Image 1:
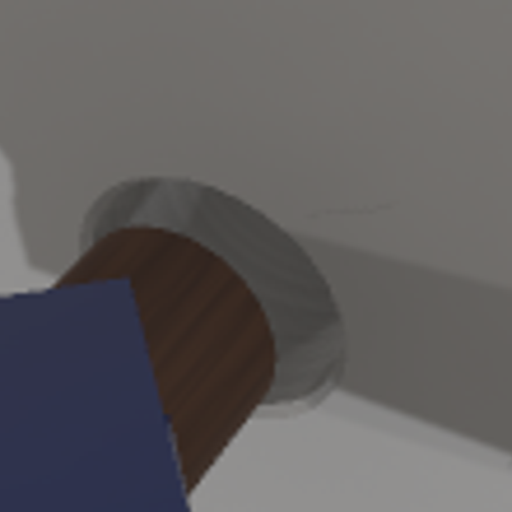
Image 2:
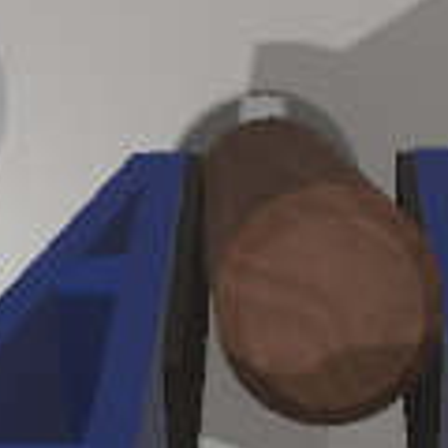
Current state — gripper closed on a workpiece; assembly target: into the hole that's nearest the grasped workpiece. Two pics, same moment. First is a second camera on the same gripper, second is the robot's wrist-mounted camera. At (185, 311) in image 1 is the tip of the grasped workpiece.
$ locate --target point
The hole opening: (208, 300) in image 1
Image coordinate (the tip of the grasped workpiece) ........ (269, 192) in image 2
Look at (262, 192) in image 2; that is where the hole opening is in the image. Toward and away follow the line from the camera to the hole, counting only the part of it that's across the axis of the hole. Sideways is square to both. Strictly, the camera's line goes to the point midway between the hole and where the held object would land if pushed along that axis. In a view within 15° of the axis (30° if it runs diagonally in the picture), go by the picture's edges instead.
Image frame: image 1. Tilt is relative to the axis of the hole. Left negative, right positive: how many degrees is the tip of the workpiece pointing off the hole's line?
3°
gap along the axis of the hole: 2.4 mm
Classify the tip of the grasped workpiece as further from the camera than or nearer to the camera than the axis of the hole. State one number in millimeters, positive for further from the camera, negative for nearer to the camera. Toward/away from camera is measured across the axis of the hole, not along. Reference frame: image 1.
-0.5
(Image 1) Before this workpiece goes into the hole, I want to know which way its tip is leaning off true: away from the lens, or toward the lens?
Away from the lens
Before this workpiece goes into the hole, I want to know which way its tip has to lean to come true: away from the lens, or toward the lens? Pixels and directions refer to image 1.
Toward the lens
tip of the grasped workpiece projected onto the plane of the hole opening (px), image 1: (201, 290)
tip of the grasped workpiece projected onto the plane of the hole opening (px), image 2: (270, 188)
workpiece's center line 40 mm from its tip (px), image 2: (316, 277)
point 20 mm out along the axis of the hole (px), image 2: (256, 226)
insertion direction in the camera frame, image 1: [0.48, -0.47, 0.74]
